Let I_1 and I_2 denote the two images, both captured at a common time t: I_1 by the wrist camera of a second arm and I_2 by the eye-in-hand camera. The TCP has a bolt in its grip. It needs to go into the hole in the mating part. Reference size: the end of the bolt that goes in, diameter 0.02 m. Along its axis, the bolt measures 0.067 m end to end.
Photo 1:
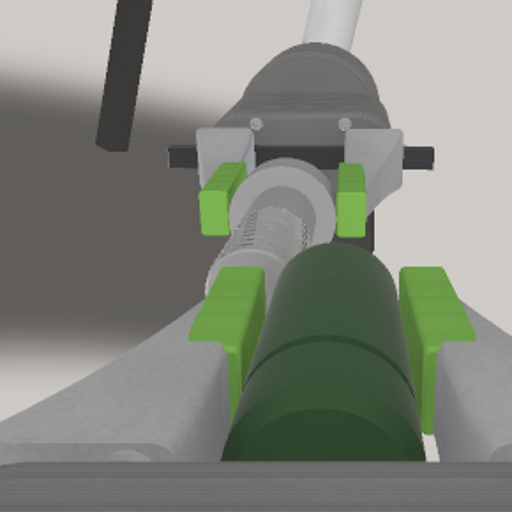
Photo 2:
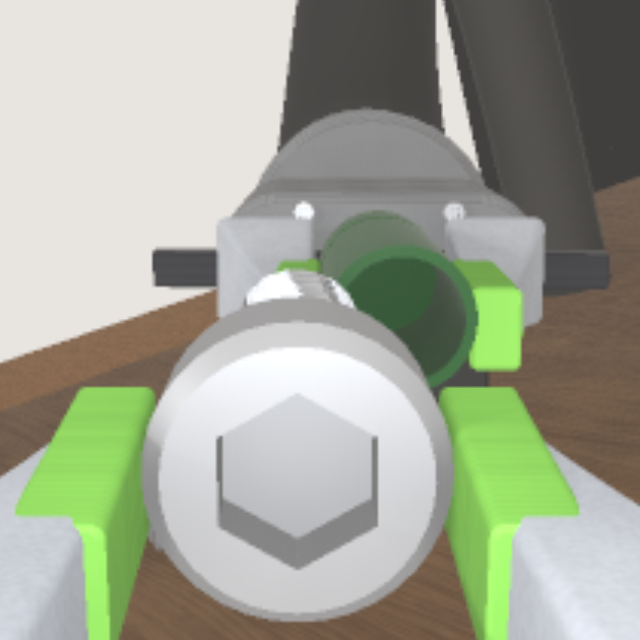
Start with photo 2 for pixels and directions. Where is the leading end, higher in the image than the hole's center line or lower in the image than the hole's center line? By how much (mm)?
1.1 mm lower
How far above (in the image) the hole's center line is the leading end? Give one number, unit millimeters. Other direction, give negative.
-1.1
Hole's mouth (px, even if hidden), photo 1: [335, 301]
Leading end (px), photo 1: [251, 294]
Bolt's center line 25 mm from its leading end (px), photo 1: [269, 251]
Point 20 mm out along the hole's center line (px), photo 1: [338, 264]
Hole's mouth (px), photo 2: [401, 320]
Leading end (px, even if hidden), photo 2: [297, 327]
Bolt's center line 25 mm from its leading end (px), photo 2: [297, 368]
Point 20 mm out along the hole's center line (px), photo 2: [415, 351]
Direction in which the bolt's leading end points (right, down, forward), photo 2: [0.00, -0.14, 0.99]
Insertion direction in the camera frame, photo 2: [0.00, -0.14, 0.99]
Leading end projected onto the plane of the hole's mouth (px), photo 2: [297, 327]
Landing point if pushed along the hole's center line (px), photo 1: [251, 294]
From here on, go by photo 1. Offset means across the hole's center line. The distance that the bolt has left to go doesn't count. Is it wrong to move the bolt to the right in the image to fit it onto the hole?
No
